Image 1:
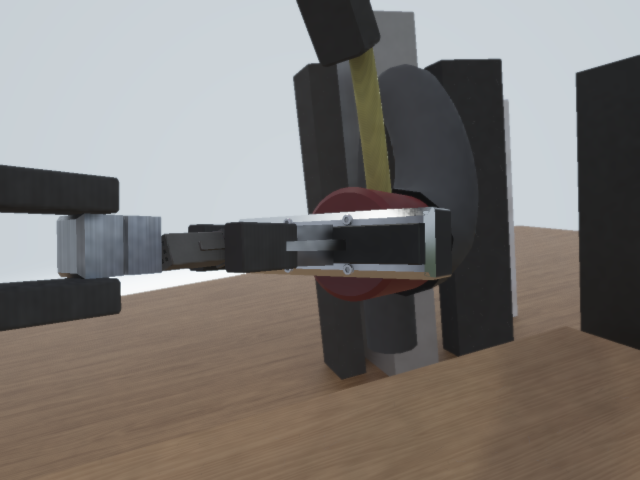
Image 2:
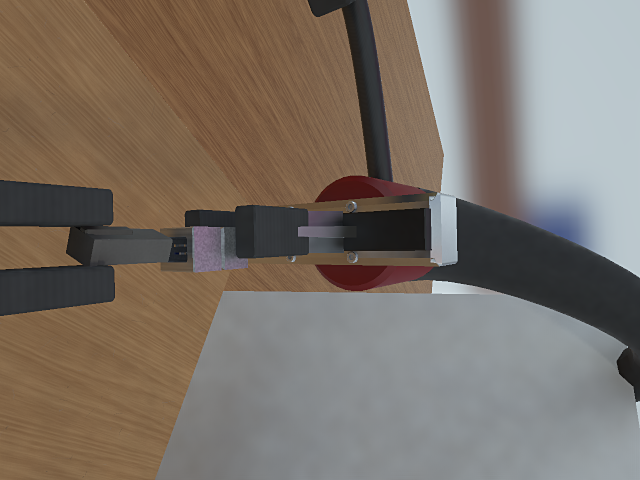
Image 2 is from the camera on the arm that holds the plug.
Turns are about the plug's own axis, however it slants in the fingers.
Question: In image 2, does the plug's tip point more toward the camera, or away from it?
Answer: away
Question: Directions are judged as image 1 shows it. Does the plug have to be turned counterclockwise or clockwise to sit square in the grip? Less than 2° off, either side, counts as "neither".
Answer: clockwise
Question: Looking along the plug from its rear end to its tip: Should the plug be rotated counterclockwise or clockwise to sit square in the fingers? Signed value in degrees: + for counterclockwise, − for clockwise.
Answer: 20.0
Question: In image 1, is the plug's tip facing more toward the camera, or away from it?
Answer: toward
